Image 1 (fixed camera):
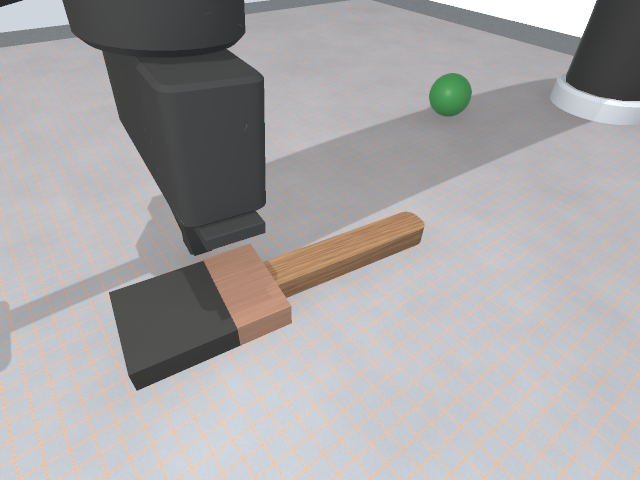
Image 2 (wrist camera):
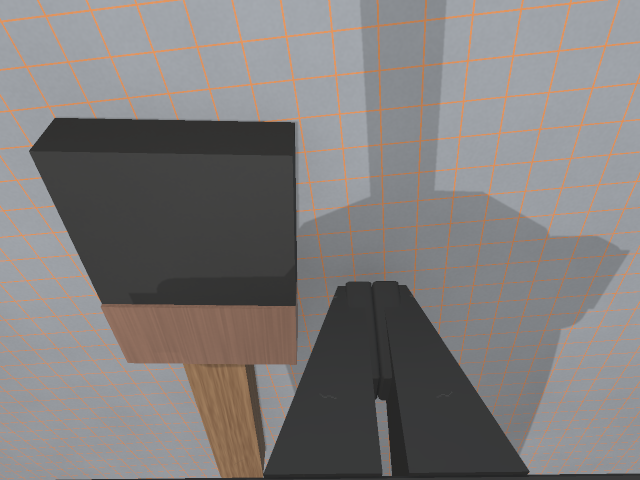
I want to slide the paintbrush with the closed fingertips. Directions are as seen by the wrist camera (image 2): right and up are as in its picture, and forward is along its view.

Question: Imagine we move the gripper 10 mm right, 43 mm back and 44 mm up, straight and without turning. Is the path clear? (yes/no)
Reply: yes
